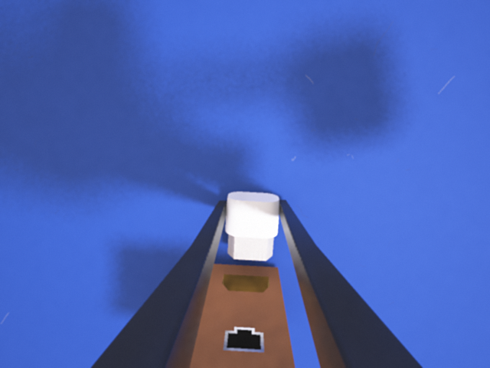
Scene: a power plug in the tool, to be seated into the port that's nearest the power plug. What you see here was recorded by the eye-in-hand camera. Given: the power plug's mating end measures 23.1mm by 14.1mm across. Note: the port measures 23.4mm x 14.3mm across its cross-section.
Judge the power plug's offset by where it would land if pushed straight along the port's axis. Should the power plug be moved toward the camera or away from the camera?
toward the camera

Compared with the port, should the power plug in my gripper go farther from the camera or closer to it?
It should go closer to the camera.

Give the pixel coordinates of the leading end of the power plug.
(249, 253)

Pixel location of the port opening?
(245, 283)

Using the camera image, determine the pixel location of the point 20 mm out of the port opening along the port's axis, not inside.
(248, 246)

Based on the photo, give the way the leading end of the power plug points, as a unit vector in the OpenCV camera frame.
[-0.05, 0.97, 0.24]

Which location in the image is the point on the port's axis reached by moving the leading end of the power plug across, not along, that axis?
(247, 263)

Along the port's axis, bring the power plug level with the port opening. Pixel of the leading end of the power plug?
(248, 272)

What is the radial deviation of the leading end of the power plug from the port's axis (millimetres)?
10.8 mm
